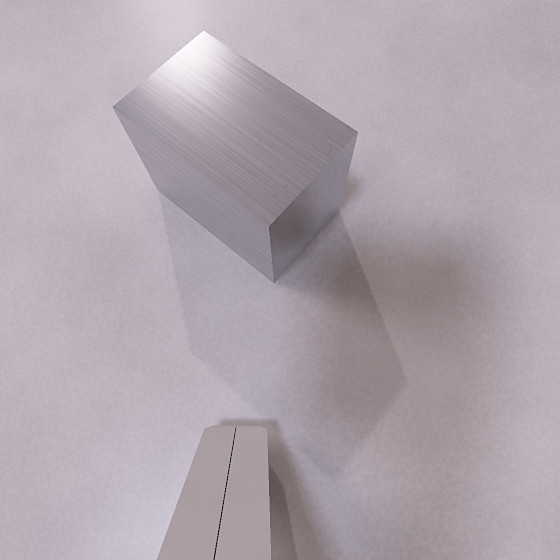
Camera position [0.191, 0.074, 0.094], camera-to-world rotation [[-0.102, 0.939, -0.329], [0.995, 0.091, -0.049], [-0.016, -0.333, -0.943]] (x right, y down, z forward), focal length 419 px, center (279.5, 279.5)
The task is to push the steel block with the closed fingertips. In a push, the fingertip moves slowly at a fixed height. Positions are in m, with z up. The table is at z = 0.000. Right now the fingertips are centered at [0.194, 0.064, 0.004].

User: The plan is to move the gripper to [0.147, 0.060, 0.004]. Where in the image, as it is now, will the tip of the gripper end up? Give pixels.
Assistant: [245, 226]

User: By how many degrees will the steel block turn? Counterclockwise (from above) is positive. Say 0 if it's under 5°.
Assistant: 20

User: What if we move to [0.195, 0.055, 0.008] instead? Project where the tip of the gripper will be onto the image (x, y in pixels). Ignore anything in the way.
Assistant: [189, 438]
